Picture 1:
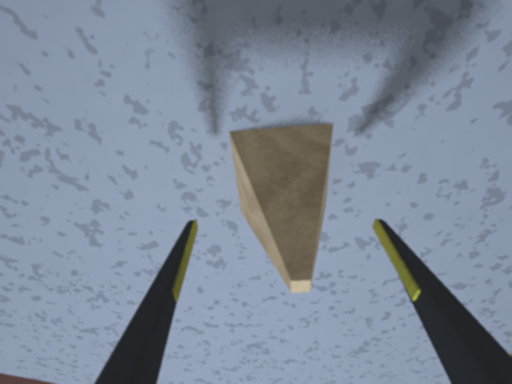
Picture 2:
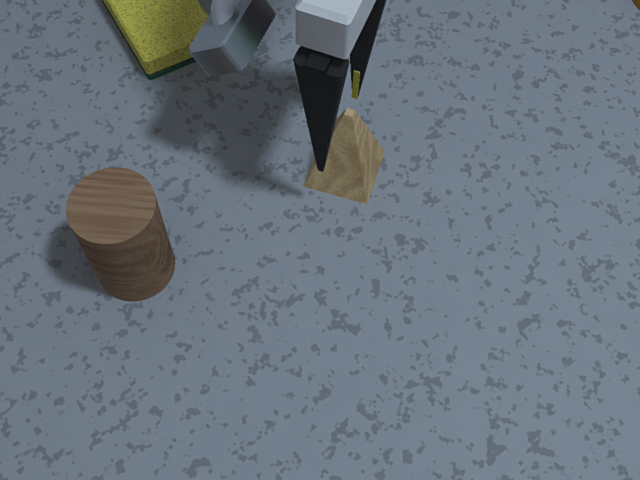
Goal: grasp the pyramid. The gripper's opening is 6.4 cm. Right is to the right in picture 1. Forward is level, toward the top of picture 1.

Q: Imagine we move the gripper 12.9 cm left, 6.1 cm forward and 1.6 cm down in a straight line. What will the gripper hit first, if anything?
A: Nothing
